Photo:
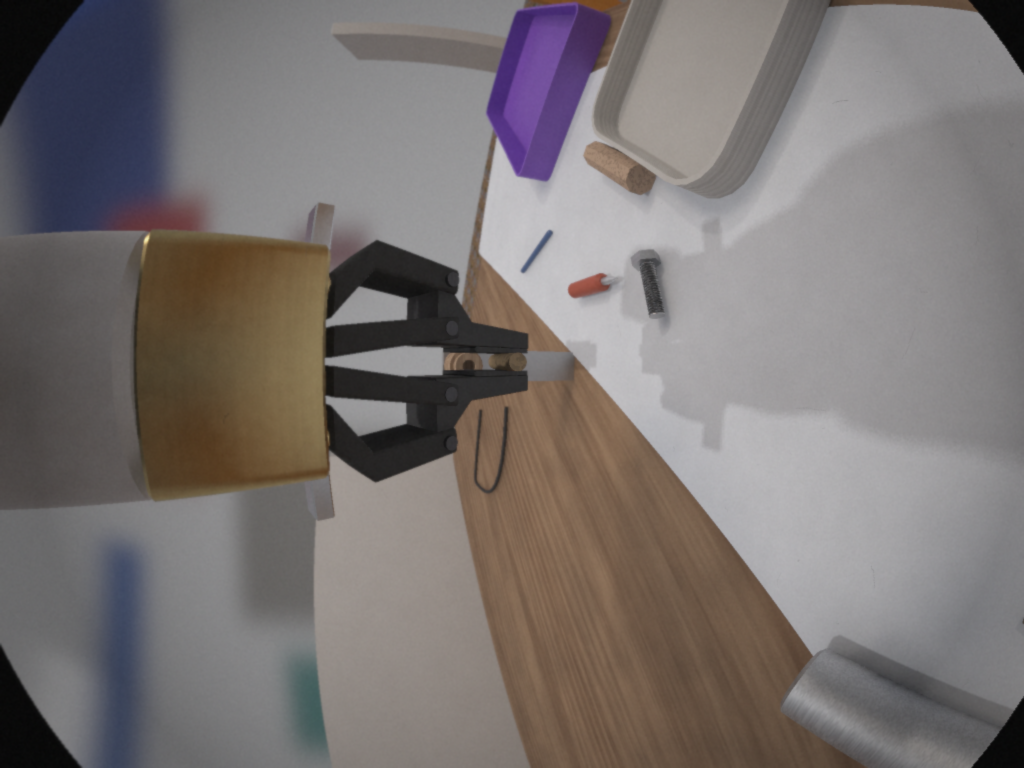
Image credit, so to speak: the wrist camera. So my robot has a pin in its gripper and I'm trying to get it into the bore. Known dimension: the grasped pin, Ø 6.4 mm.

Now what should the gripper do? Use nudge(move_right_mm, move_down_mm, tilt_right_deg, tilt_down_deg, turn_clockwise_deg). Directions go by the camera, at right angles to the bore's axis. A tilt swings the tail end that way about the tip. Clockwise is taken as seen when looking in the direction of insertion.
nudge(-3.6, 2.5, 0, 0, 0)
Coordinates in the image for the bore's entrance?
(469, 366)
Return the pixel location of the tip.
(495, 361)
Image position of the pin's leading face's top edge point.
(495, 354)
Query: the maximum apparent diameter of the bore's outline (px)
13 px
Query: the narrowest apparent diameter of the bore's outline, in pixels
12 px
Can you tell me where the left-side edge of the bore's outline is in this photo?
(462, 366)
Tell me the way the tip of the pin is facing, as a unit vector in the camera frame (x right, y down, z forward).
[-0.34, -0.07, 0.94]
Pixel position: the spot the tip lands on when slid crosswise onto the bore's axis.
(487, 367)
